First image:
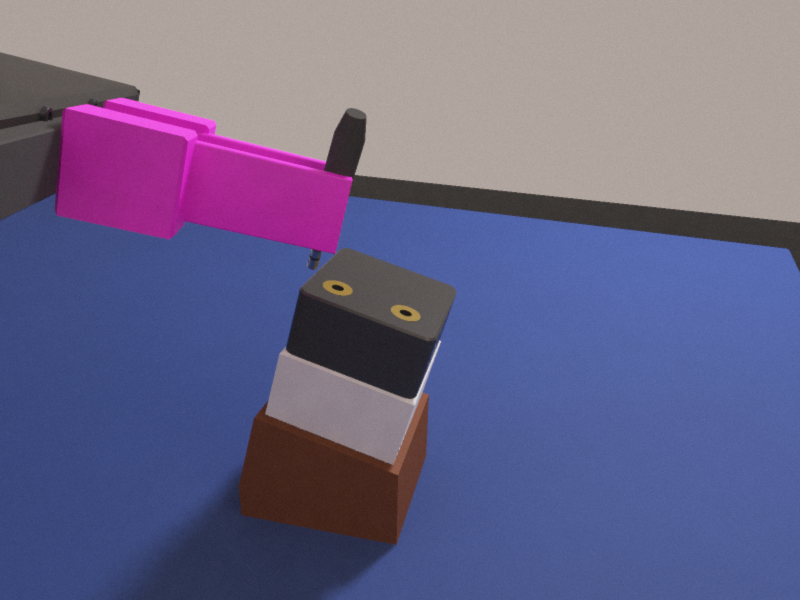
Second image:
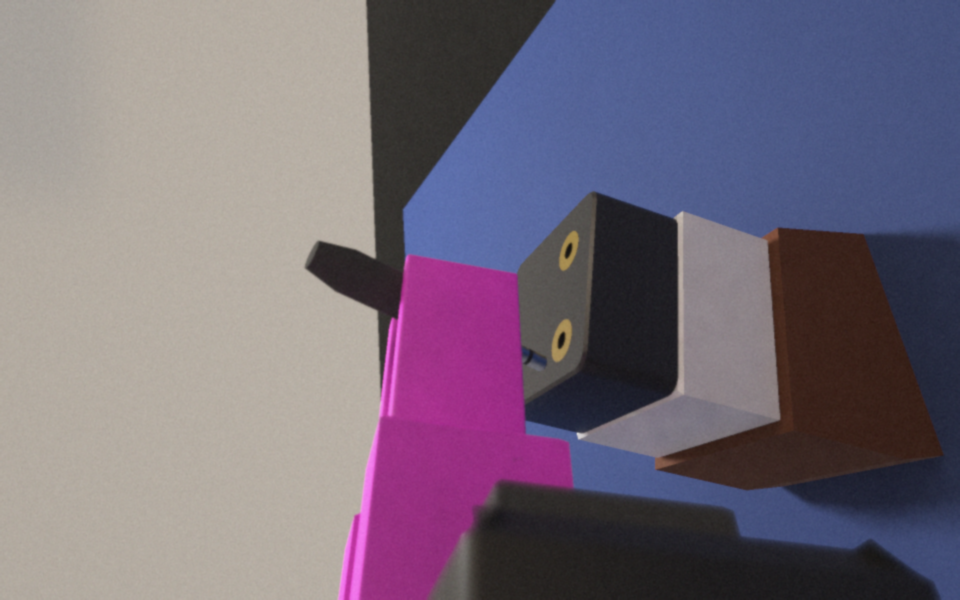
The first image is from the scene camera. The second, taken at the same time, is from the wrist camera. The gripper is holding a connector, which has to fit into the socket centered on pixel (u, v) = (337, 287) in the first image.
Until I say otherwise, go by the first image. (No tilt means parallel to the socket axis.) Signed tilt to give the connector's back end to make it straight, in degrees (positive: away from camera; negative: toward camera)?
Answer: +13°

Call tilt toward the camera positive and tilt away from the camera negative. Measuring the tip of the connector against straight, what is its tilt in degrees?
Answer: -13°

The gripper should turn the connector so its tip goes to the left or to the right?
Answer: So the tip goes to the right.

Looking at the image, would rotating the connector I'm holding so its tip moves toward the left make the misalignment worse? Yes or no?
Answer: Yes

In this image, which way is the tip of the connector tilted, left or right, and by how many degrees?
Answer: Left, 2 degrees

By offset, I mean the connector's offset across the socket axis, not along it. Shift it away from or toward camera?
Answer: Away

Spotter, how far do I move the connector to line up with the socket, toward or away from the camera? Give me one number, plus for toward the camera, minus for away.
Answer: -2 mm

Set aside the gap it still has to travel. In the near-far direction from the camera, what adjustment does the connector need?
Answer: Move it farther from the camera.

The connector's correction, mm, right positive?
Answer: 10 mm

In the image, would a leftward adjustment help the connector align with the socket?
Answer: No
